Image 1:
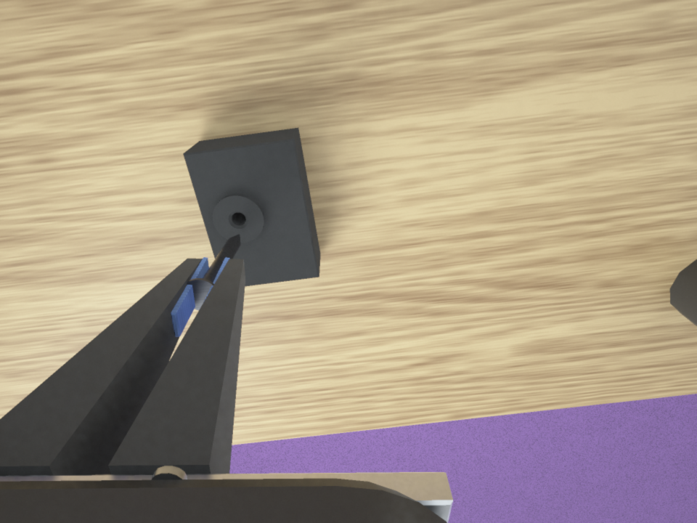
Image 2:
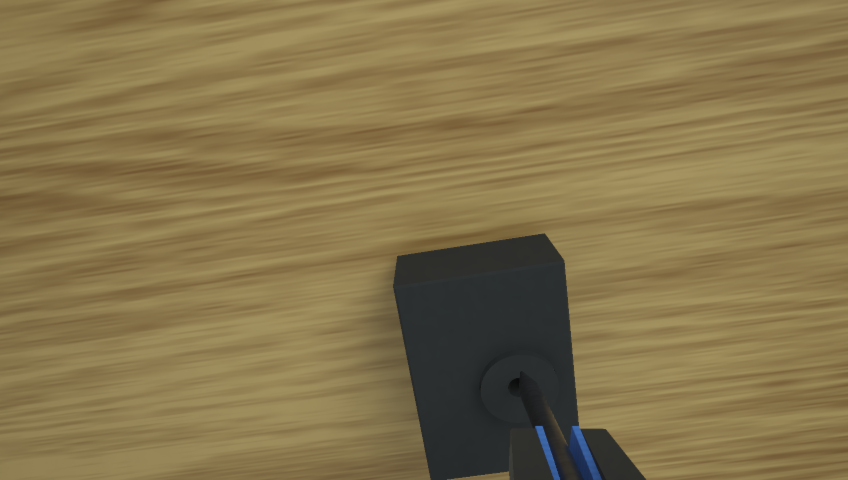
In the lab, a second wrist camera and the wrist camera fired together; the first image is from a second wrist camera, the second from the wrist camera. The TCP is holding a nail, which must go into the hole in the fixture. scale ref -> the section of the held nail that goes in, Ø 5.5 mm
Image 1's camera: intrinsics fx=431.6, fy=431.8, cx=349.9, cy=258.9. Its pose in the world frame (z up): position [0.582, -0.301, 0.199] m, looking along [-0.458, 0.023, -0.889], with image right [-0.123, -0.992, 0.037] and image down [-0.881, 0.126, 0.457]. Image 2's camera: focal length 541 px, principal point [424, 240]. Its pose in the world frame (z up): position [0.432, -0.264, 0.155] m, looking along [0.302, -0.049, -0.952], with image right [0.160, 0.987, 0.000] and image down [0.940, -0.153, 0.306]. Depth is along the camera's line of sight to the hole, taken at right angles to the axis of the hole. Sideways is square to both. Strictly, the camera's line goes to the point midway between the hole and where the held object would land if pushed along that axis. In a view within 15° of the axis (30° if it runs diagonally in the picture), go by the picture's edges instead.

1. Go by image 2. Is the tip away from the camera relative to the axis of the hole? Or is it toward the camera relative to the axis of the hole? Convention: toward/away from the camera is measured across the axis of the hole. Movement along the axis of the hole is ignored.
Toward
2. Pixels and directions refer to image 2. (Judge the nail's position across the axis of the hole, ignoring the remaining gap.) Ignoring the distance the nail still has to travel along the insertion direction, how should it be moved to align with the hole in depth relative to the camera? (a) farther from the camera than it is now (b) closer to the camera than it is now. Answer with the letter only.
a
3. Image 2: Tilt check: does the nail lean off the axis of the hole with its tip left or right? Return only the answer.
Left
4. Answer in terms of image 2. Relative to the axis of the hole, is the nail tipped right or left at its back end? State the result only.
Right
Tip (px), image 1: [239, 235]
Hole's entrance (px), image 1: [238, 219]
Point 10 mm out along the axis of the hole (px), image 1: [233, 229]
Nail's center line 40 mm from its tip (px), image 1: [209, 282]
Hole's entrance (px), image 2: [519, 389]
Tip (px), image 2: [521, 372]
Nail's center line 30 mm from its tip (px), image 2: [554, 447]
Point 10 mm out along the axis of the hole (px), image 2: [526, 411]
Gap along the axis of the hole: 0.0015 m
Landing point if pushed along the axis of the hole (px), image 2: [520, 369]
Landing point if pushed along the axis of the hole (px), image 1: [239, 233]
